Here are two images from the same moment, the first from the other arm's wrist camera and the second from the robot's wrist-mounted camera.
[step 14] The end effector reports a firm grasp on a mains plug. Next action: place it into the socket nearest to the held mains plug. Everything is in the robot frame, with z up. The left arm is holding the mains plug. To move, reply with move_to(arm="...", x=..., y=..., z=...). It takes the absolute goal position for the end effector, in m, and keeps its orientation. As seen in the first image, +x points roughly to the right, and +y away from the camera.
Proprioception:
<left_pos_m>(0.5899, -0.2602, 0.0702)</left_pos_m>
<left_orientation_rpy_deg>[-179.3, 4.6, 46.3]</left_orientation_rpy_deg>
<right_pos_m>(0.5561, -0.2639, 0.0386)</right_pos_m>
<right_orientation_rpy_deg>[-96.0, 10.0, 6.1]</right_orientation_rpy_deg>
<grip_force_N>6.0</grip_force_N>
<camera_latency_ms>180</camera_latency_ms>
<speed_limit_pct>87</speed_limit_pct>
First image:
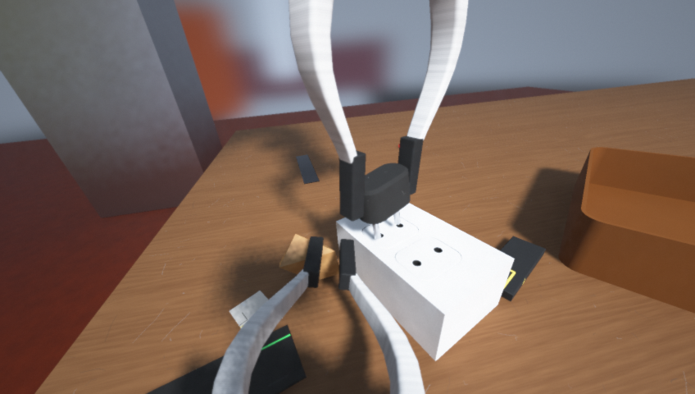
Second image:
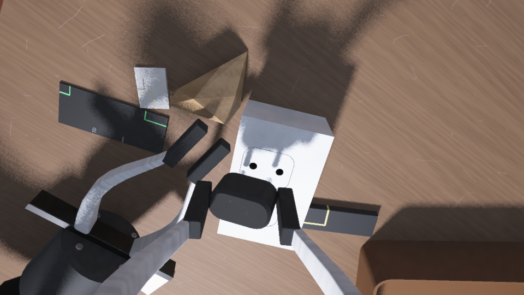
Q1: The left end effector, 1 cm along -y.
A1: move_to(arm="left", x=0.5899, y=-0.2702, z=0.0702)
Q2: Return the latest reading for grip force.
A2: 6.0 N
